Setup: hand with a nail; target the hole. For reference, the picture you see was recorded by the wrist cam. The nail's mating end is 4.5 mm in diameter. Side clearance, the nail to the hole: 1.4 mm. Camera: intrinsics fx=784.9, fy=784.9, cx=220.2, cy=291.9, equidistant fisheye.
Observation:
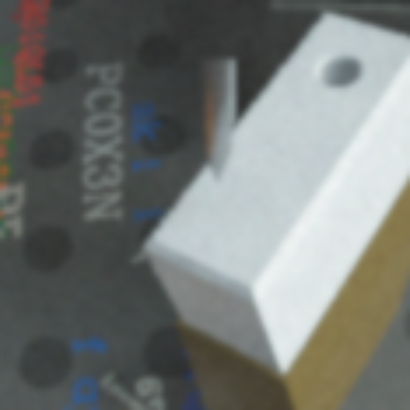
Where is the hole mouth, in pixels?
(338, 70)

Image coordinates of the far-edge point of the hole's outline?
(333, 56)

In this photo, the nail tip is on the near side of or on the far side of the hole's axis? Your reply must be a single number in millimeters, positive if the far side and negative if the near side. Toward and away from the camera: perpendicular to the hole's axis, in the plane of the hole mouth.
-18.9

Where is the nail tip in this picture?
(217, 180)

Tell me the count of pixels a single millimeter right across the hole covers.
6.1

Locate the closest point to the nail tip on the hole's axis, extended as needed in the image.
(337, 60)

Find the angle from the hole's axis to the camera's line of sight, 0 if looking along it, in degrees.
45

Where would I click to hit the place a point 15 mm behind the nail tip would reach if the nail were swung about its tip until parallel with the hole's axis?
(193, 113)

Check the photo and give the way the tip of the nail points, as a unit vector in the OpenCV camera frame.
[0.00, 0.60, 0.80]

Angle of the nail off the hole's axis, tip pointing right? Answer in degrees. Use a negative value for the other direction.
-13

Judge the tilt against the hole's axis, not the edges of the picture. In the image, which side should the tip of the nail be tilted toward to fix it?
Right

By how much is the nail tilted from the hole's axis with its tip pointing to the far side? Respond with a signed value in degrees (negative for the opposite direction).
-7

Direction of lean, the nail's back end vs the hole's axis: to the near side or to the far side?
far side

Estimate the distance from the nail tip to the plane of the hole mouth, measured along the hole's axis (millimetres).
2.4
